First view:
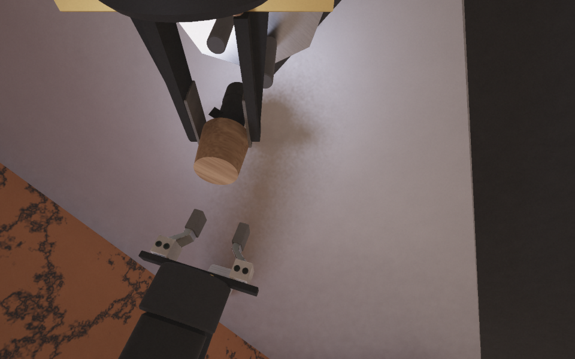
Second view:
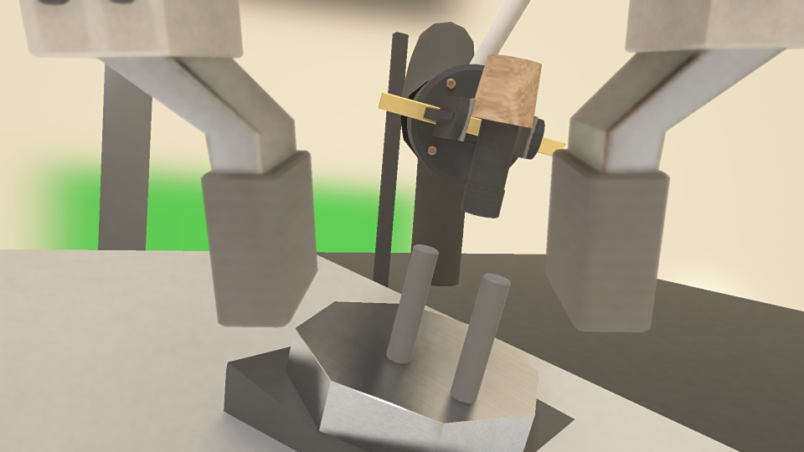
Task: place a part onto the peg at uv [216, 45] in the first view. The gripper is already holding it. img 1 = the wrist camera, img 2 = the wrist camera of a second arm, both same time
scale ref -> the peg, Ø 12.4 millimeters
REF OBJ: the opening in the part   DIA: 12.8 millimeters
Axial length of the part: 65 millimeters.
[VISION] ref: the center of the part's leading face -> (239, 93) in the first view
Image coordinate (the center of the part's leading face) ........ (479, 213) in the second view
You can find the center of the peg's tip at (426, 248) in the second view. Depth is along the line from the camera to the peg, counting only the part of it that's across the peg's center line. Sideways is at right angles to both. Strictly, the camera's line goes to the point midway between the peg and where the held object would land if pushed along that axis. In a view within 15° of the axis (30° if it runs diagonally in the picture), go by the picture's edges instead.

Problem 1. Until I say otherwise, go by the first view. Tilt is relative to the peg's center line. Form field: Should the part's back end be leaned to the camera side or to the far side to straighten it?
The back end should be leaned 2.4° to the camera side.
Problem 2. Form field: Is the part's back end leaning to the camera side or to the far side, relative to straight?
The back end leans 2.4° to the far side.
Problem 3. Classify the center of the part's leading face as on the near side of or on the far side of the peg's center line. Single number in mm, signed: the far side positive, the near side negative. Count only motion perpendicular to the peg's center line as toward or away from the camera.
10
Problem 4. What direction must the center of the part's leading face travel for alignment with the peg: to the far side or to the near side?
Near side
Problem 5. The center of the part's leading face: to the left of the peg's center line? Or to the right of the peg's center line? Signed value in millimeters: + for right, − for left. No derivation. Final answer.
22
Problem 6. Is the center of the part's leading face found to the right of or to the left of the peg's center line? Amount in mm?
22 mm right
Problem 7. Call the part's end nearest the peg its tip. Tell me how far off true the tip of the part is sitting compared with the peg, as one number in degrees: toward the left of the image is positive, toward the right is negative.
-1.9°
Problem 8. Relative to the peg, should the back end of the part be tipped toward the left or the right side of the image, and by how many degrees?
Toward the right side, 1.9 degrees
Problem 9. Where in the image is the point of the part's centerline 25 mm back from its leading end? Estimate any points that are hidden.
(231, 118)
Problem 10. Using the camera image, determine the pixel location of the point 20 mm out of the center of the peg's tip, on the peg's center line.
(209, 61)
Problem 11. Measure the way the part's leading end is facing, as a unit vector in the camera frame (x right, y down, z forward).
[0.08, -0.79, 0.60]
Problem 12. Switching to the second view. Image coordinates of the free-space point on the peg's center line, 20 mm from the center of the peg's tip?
(436, 207)
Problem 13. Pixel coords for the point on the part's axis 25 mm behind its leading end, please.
(492, 156)
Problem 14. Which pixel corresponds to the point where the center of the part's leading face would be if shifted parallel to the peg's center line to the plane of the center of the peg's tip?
(464, 266)
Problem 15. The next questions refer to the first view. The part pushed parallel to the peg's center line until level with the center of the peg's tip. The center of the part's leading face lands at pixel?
(244, 72)
